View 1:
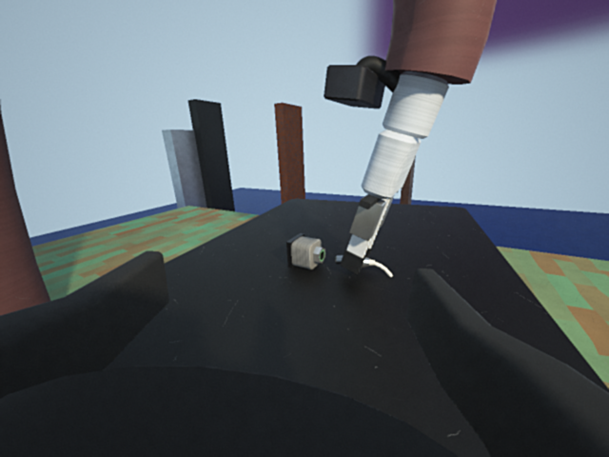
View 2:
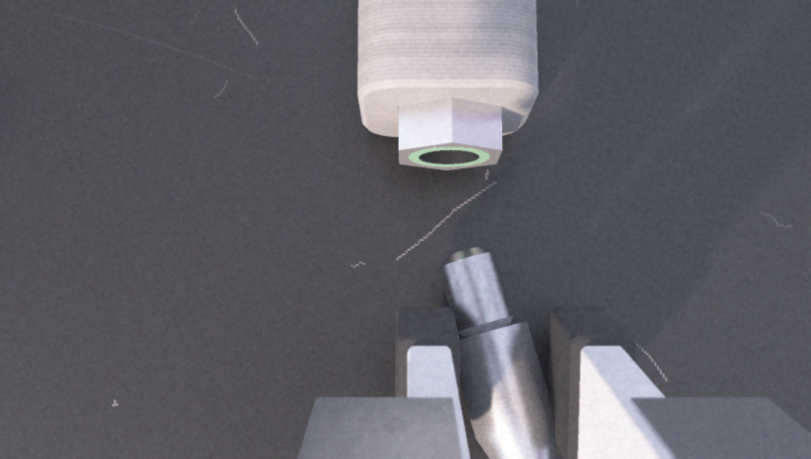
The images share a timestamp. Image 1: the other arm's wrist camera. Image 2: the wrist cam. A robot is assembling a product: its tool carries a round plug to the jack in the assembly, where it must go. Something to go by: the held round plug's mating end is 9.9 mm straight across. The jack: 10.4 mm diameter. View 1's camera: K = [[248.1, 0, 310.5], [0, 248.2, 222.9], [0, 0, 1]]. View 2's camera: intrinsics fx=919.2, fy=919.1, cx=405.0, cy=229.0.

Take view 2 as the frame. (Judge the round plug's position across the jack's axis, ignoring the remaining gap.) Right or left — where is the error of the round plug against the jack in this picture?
Right

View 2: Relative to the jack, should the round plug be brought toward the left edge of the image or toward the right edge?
It should be brought toward the left edge.

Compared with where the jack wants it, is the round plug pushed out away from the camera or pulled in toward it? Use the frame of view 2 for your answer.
Pushed out

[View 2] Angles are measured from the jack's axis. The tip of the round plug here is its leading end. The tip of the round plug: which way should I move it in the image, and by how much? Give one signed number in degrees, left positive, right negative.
-16°

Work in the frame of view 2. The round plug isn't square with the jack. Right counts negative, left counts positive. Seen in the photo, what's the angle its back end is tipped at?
-16°

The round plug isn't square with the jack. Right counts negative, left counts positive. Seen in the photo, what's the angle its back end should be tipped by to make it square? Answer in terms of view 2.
16°
